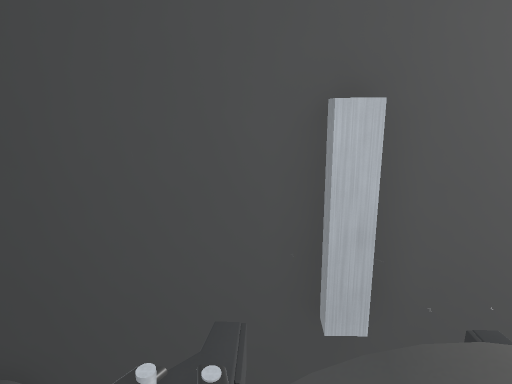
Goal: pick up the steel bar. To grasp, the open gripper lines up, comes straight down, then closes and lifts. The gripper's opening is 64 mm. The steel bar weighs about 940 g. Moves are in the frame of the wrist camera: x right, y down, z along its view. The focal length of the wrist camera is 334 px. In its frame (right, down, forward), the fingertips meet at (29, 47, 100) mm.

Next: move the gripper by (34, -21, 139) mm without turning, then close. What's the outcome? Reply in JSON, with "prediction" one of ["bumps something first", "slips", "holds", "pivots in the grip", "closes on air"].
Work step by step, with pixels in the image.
Open fingertips: (299, 227) and (389, 229)
Their height above the table: 9 mm
Way in: clear.
The fingers overlap it by 15 mm from their tips.
Width at the pads: 31 mm
Once gripped, the pads press on it head-on.
Weight: about 940 g
Center of mass: (348, 222), 6 mm horizontally from the middle of where it's gripped
The pads can hold that.
Answer: {"prediction": "holds"}

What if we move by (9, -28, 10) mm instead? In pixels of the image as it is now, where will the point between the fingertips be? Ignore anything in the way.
(370, 251)

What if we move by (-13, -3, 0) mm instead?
(308, 340)

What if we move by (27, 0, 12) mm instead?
(423, 333)

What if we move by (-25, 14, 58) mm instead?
(265, 321)

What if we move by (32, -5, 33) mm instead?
(408, 298)

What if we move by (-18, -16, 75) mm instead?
(278, 252)
